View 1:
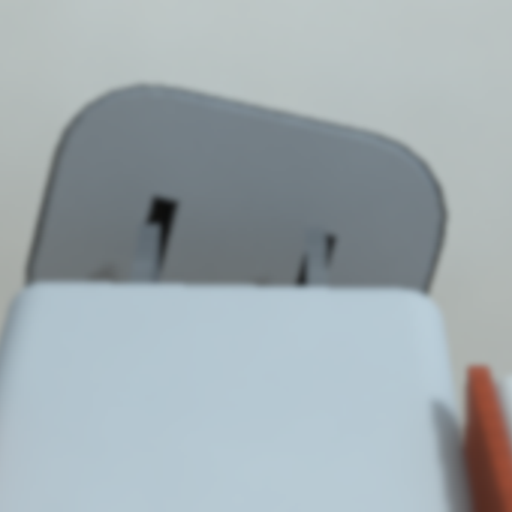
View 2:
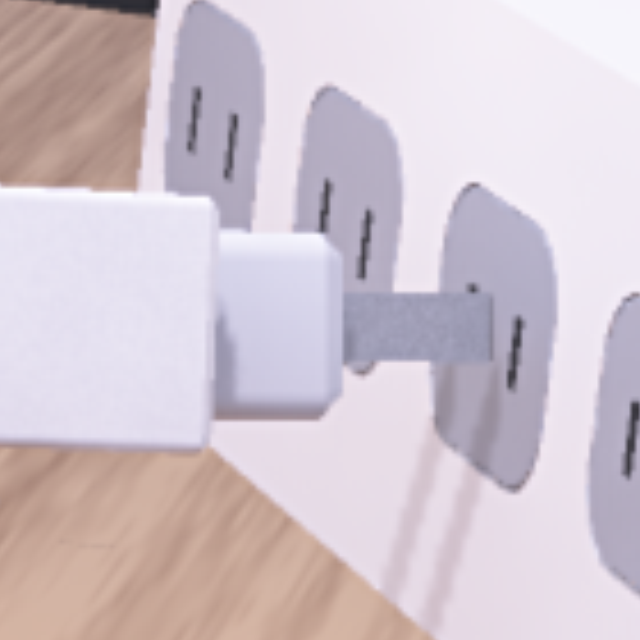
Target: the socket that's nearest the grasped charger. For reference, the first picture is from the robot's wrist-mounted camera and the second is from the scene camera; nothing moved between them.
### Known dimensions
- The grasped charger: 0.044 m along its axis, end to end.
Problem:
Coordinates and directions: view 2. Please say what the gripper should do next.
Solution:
Tilt the grasped charger's tail end 2° up in the image and 2° closer to the camera, pivoting on its tip. Turn it 14° clockwise, as seen from its tail end. Move the grasped charger 1 mm down in the image. Then push it straight in.
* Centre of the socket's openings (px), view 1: (234, 255)
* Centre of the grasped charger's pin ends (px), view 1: (232, 259)
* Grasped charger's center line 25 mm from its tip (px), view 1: (220, 461)
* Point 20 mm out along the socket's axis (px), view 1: (238, 396)
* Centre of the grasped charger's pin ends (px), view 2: (469, 327)
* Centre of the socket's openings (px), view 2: (491, 337)
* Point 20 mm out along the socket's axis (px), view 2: (287, 327)
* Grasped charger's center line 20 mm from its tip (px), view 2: (261, 326)
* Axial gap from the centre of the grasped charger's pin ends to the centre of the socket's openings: 2 mm
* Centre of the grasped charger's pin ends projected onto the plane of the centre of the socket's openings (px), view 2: (491, 328)
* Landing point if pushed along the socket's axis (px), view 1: (232, 246)
